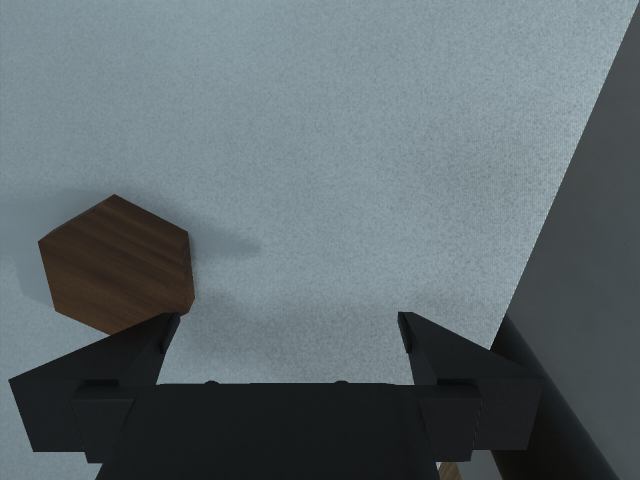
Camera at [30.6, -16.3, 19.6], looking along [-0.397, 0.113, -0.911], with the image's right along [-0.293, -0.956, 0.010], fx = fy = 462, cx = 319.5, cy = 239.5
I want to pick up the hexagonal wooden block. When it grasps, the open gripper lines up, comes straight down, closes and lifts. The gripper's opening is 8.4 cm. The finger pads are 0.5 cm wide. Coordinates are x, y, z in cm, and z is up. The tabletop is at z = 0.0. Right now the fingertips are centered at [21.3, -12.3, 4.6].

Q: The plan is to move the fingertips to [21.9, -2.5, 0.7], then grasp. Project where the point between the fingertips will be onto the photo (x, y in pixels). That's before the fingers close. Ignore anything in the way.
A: [94, 311]

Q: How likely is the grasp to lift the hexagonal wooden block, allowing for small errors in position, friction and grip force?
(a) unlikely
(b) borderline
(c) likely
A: a
